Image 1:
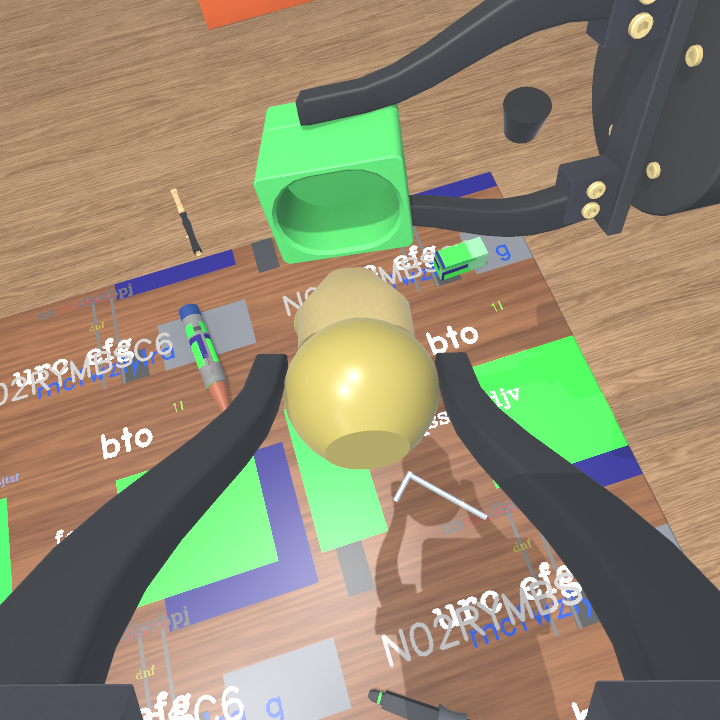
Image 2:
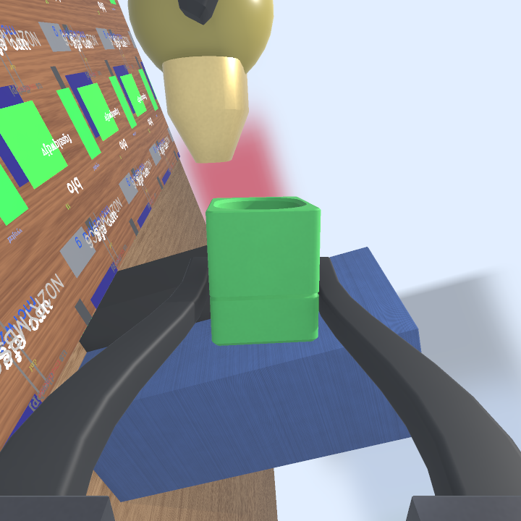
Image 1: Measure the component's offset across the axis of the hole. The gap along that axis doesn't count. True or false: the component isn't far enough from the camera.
False
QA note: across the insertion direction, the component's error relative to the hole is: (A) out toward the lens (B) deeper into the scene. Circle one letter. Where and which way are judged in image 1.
B
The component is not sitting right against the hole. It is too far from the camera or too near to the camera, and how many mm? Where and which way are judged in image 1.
Too far from the camera, by 12.2 mm.
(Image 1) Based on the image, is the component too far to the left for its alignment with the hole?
No
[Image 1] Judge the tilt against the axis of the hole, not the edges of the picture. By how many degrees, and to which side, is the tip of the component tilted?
4.1° to the left
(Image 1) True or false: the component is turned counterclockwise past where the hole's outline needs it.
False
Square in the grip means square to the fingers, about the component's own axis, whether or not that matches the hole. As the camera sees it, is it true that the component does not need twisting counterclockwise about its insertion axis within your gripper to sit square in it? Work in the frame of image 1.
Yes
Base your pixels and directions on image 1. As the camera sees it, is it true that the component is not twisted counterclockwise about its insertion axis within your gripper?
No
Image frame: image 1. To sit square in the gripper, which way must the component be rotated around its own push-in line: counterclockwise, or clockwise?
It must be rotated clockwise, by 1.8 degrees.
